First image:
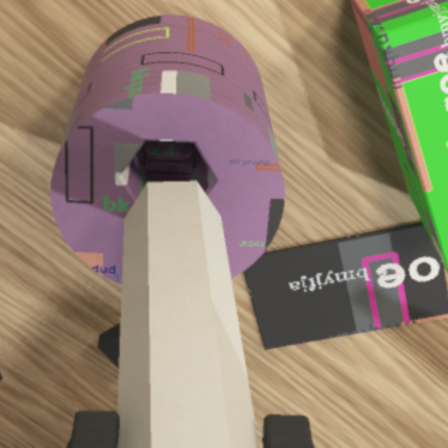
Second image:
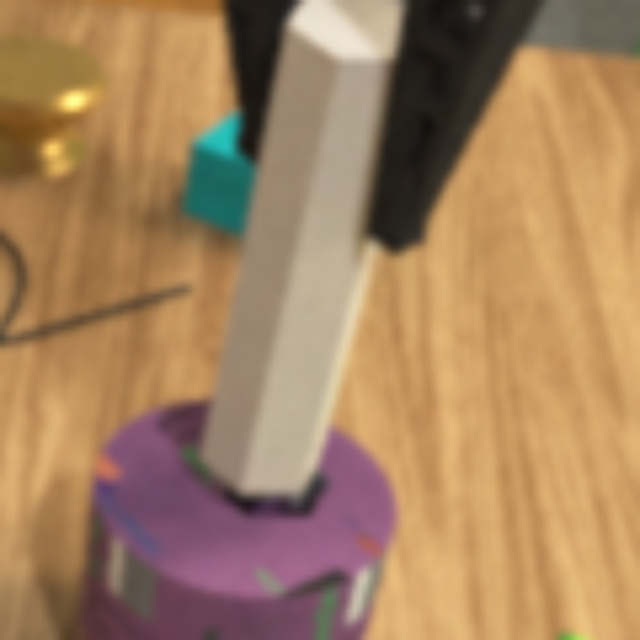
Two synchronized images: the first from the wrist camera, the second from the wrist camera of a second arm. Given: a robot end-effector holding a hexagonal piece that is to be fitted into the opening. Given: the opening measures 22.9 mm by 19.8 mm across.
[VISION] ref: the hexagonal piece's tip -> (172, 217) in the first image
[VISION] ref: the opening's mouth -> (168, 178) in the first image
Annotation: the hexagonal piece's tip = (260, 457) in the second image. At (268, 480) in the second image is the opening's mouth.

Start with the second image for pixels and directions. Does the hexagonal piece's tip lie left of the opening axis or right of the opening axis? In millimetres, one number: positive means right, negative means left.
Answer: -2
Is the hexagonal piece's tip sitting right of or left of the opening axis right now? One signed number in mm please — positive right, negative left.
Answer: -2
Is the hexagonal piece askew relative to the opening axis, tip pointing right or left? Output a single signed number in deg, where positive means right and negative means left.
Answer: -2
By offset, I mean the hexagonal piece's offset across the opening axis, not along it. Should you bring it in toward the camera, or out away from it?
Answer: Out away from it
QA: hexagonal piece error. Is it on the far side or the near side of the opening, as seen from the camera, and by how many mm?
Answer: Near side, 5 mm
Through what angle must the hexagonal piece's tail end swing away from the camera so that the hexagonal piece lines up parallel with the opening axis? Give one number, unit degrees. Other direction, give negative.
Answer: +3
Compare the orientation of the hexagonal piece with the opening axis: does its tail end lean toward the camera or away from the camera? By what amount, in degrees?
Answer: toward, 3 degrees
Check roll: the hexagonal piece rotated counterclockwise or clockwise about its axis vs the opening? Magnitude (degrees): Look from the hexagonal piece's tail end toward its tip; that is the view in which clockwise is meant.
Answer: counterclockwise, 3 degrees
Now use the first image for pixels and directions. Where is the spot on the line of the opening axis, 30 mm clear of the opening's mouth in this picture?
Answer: (164, 256)
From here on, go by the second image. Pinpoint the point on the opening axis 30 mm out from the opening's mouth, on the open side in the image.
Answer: (293, 352)
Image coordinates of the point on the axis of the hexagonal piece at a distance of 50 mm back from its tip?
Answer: (313, 232)
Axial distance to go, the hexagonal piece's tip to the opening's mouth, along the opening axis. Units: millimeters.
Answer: 9 mm
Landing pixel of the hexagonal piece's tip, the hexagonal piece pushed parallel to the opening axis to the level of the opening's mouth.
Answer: (253, 493)
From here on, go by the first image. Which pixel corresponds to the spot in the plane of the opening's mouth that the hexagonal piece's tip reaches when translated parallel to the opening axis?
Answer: (173, 196)
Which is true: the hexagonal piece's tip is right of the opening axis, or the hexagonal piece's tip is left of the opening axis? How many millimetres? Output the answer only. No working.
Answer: right, 1 mm
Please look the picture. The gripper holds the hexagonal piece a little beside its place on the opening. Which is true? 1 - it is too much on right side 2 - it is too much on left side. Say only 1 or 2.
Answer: 1
